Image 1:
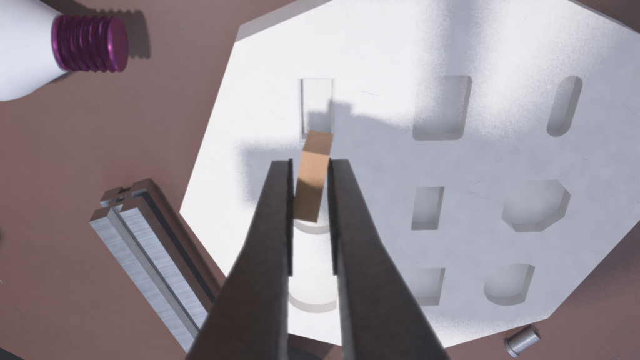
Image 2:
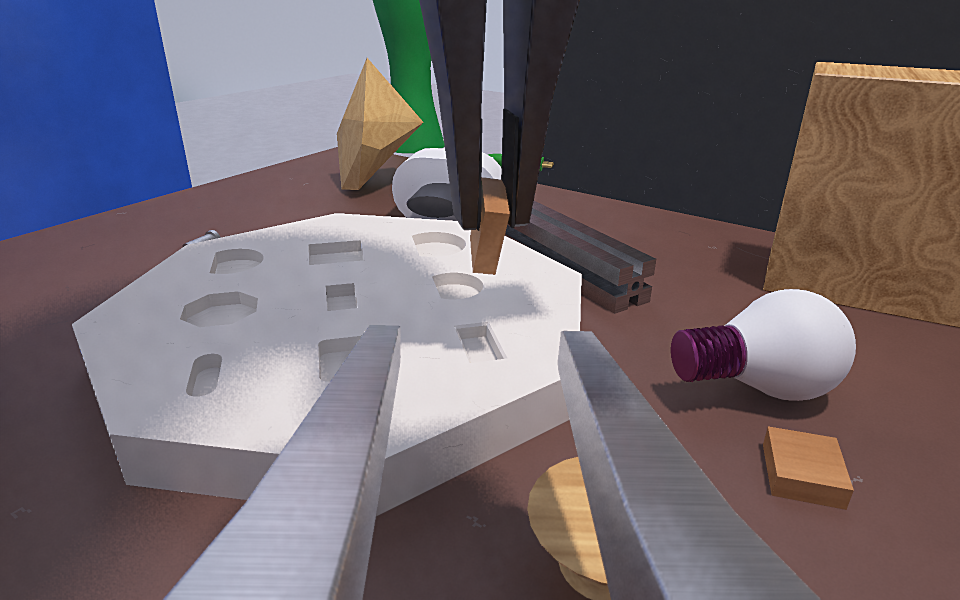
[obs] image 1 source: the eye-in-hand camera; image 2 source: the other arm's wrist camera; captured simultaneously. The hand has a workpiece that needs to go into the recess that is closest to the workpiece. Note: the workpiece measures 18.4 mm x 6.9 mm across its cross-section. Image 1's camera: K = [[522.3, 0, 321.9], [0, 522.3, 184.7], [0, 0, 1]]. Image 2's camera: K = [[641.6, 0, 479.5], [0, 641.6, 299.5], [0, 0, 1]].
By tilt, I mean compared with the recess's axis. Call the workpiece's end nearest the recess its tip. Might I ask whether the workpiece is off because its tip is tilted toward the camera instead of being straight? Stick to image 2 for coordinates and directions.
No

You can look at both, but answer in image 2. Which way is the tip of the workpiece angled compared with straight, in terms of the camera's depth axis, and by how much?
Away from the camera, 13°

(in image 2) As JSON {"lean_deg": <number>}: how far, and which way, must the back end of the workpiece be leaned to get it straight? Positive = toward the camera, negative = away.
{"lean_deg": -13}

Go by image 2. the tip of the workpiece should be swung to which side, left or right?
right

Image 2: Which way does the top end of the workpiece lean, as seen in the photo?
Right

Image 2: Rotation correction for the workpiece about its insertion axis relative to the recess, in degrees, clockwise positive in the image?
-9

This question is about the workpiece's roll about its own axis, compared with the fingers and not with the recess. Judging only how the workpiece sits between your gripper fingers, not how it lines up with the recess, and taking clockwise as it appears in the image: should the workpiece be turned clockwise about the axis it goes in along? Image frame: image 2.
No

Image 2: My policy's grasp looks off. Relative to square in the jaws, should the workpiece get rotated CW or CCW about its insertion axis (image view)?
CCW

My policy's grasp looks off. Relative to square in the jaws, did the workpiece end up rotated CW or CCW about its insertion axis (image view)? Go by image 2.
CW

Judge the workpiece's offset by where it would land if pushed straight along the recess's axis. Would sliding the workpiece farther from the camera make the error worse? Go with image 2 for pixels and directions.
Yes
